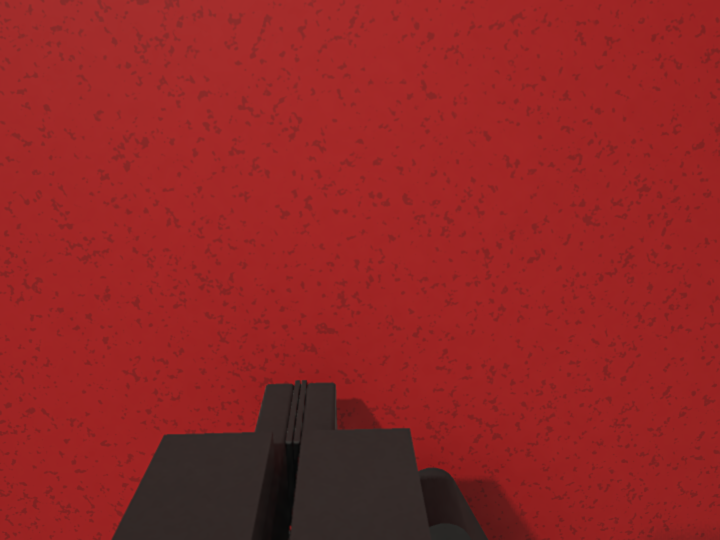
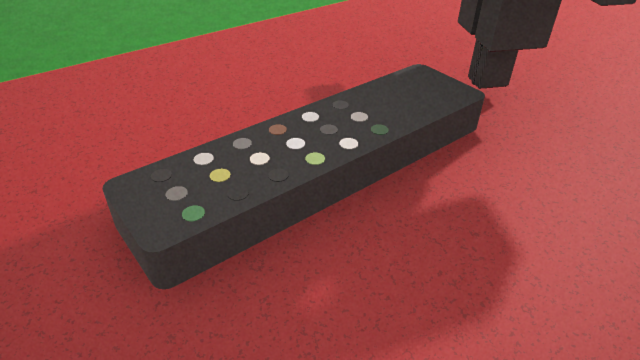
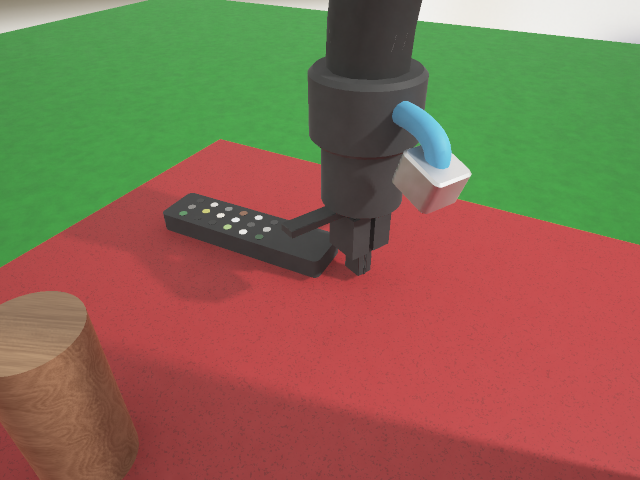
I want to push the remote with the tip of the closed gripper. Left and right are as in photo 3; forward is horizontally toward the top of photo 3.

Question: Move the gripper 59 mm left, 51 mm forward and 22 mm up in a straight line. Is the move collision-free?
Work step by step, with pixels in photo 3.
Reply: Path of the gripper's tip: (357, 268) to (285, 210)
Height above the table: 7 mm to 29 mm
After 18 mm, a finger hits the remote at (328, 248).
Answer: No.
